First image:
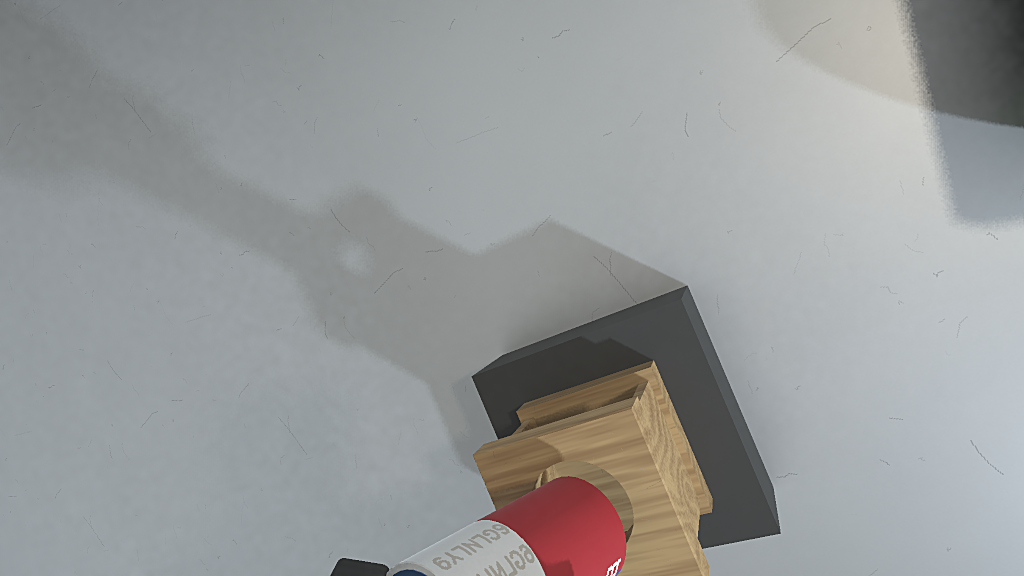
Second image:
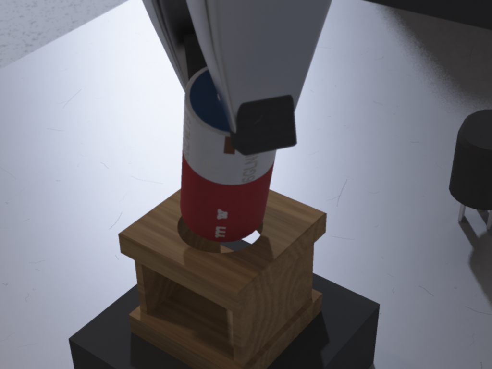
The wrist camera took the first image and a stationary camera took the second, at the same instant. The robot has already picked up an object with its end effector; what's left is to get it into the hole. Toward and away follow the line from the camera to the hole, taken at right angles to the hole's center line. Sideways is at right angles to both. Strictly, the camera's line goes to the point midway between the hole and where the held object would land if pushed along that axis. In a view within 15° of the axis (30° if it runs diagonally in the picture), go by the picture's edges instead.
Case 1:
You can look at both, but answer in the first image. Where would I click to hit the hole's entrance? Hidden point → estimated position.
[580, 510]
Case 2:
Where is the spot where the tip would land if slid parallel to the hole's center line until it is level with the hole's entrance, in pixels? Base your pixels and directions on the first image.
[584, 517]
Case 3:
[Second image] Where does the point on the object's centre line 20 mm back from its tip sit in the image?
[227, 167]
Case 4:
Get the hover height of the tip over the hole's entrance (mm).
6 mm
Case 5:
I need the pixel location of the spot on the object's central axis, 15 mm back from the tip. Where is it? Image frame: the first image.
[542, 555]
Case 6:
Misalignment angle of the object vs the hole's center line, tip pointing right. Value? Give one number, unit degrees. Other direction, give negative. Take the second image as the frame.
-5
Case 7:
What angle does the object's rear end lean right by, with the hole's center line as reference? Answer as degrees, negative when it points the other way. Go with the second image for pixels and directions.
5
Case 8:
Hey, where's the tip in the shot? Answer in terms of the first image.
[578, 529]
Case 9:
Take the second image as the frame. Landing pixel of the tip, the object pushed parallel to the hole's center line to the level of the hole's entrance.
[223, 221]
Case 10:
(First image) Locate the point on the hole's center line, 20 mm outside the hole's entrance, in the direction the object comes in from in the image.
[558, 556]
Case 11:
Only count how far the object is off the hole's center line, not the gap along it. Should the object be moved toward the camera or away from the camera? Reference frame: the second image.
toward the camera
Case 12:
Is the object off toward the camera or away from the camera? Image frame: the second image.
away from the camera
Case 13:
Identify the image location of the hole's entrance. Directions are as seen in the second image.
[220, 225]
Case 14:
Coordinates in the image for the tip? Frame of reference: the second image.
[222, 206]
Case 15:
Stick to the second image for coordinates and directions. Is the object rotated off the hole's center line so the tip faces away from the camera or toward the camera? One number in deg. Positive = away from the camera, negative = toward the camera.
19
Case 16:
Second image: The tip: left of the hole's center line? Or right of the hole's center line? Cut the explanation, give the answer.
right
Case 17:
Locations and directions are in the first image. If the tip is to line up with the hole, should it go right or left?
left
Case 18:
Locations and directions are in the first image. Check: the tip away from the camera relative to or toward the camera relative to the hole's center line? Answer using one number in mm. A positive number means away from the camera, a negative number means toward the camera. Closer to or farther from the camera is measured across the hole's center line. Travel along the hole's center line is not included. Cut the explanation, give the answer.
1
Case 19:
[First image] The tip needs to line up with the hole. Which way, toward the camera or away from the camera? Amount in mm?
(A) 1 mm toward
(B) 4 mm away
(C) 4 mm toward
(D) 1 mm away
A
